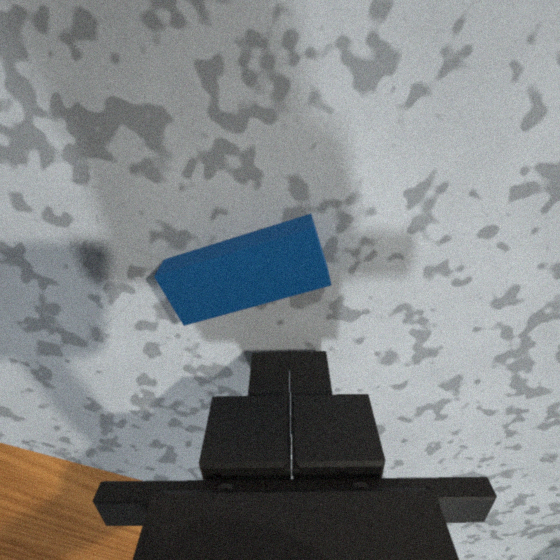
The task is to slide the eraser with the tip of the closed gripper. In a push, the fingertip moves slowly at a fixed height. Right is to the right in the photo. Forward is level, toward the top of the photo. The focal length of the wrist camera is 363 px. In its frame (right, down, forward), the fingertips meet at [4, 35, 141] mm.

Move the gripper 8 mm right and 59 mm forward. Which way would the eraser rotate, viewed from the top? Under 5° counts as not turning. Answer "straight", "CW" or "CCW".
CCW

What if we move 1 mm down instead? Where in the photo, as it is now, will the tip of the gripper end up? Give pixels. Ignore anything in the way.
[289, 369]

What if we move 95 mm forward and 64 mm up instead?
[312, 153]

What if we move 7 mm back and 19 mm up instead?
[289, 425]
